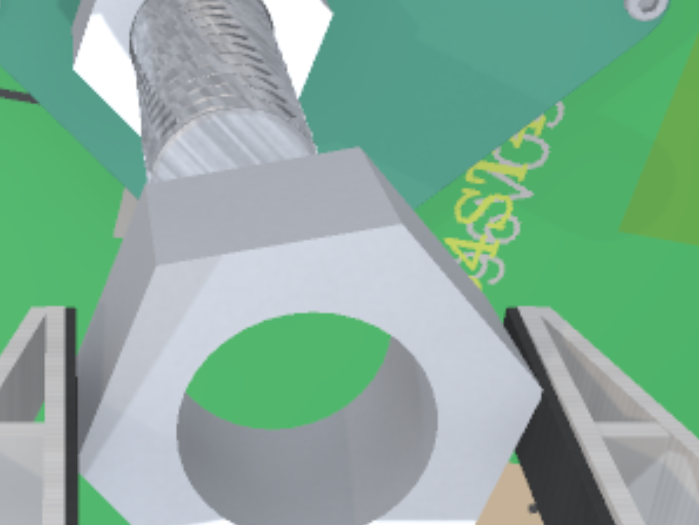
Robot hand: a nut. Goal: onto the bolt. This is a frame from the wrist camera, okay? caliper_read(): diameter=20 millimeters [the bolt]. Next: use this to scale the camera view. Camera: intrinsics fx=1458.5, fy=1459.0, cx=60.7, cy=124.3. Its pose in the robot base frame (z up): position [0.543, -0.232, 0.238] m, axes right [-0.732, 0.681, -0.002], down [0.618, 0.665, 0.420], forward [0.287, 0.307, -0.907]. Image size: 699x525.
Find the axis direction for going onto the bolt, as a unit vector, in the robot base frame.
[0.00, 0.00, -1.00]
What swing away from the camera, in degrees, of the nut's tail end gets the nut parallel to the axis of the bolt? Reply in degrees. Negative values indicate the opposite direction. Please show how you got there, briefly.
If it were straight, the nut would be seen about 34° from end-on
It's seen about 28° from end-on
Its tail end leans 34 - 28 = 6° nearer to the camera, so its leading end points further from the camera
So: 6
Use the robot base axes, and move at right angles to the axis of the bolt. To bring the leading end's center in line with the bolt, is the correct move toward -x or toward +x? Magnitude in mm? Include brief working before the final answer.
Move to the right ≈ -0.8 mm, along [-0.88, 0.47, 0.00]
Move further from the camera ≈ 4.0 mm, along [0.47, 0.88, 0.00]
x: -0.8 × -0.88 + 4.0 × 0.47 = 2.6 mm
So: +x, 2.6 mm
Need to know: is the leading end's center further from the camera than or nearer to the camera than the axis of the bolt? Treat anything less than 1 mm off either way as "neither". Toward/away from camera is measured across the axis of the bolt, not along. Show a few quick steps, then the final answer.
Leading end at (277, 329), bolt at (235, 187)
Gap along the axis ≈ 35.2 mm
Pushed straight on, it lands at (235, 155)
Its miss has a component of 31.6 px nearer to the camera
Scale that way ≈ 7.96 px/mm
Offset = 31.6 / 7.96 = 4.0 mm
So: Nearer
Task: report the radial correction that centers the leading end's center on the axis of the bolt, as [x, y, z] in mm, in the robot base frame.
[2.5, 3.1, 0.0]
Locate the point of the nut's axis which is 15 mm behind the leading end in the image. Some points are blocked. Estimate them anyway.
(302, 416)
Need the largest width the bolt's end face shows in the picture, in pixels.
162 px
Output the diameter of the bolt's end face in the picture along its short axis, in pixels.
141 px
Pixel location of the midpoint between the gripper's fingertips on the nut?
(286, 349)
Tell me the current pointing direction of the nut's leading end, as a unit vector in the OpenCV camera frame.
[0.00, -0.33, 0.94]
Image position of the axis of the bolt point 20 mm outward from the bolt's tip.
(257, 280)
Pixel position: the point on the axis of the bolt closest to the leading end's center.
(277, 367)
